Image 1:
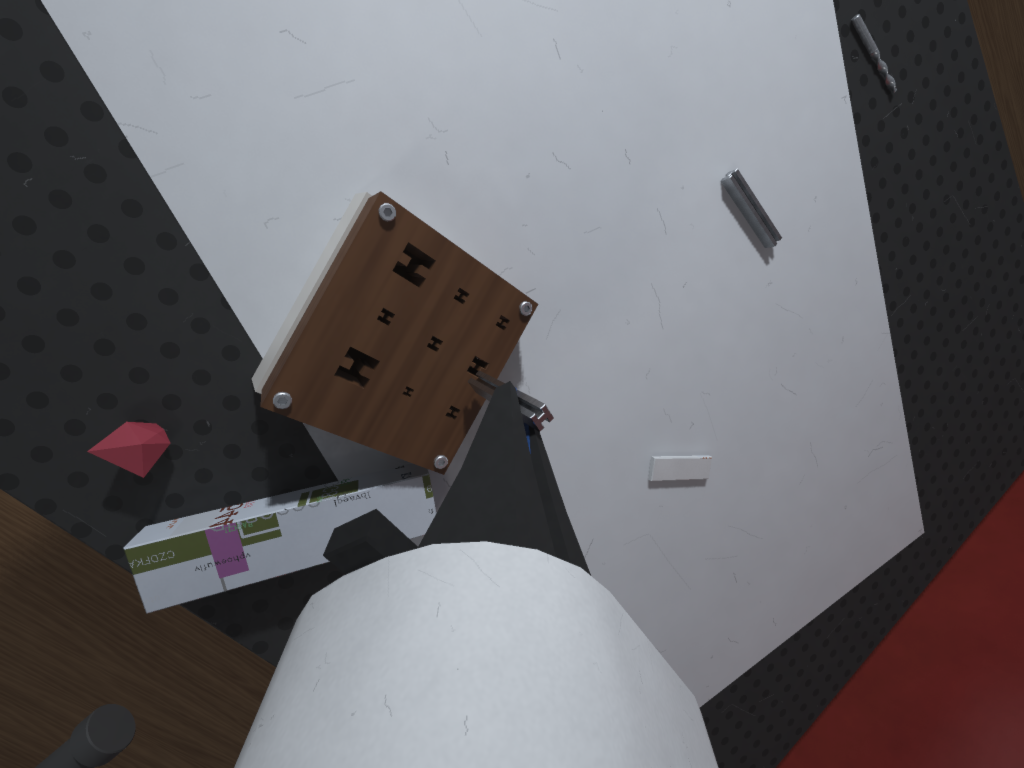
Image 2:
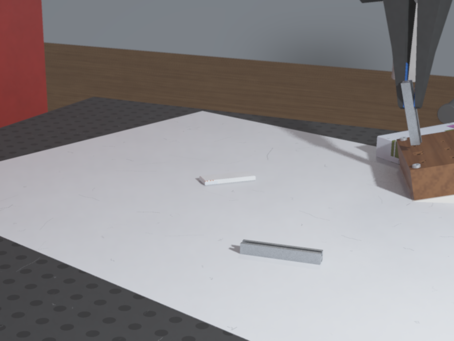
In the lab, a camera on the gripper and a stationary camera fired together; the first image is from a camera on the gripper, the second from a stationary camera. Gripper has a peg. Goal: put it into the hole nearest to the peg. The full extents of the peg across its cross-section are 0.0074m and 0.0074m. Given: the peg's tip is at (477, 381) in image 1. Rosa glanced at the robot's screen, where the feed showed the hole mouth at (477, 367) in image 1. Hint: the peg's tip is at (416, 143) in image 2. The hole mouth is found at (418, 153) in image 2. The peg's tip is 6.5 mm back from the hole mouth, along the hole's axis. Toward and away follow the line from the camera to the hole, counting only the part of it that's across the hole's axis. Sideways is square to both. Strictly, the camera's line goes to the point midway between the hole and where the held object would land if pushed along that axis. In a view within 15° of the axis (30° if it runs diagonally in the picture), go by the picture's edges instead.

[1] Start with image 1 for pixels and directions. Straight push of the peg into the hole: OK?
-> No. Twist the peg 23 degrees counterclockwise, as seen from its tail end. Shift the peg 6 mm up in the image. Then slide it straight in.

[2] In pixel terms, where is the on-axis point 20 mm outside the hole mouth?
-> (496, 378)

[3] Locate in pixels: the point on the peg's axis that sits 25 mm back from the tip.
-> (504, 396)

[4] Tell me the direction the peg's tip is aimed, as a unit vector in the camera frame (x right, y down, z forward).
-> [-0.50, -0.25, 0.83]

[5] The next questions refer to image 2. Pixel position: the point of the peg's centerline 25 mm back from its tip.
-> (411, 114)

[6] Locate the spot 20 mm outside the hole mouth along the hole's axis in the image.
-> (415, 129)

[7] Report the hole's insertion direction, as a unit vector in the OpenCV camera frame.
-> [0.19, 0.94, 0.27]

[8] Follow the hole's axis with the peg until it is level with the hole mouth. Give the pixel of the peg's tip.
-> (417, 151)

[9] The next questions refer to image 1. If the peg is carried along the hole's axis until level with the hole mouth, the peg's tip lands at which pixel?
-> (471, 378)
